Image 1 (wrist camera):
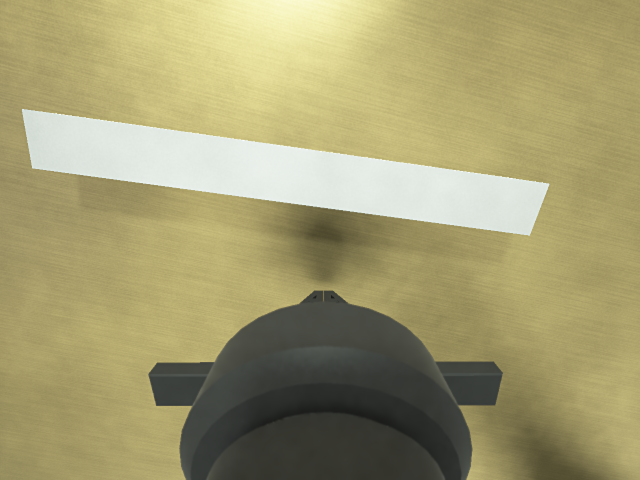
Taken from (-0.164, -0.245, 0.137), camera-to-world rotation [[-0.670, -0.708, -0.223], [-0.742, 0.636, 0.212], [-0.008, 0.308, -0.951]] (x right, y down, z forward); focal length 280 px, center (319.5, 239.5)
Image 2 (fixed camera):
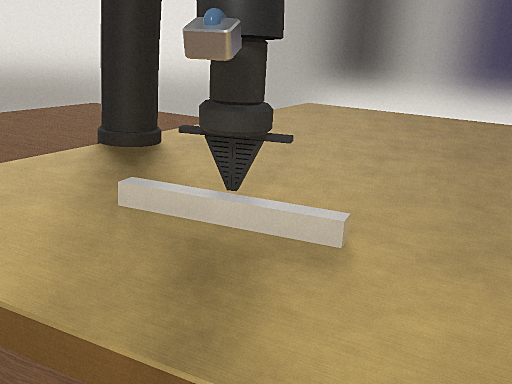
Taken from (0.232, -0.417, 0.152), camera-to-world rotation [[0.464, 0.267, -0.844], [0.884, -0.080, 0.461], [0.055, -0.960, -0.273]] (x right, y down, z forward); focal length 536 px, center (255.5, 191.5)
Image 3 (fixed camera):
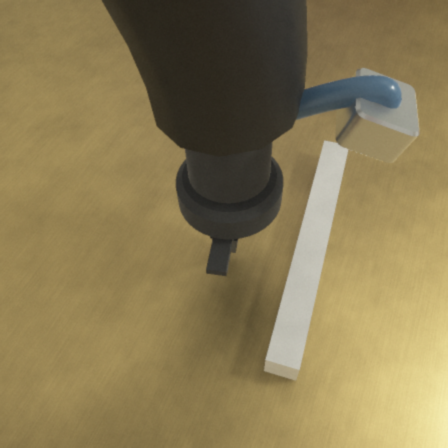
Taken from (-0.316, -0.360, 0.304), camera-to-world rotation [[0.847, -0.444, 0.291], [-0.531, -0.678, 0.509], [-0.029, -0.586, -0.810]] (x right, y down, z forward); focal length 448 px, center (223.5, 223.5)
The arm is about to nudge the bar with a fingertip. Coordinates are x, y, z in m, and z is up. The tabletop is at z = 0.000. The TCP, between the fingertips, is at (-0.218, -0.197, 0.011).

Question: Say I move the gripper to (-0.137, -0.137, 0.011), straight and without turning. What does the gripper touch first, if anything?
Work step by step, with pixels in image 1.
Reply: Path of the gripper's tip: (323, 298) to (122, 262)
Height above the table: 0.011 m to 0.011 m
Nothing is in the way.
Answer: Nothing
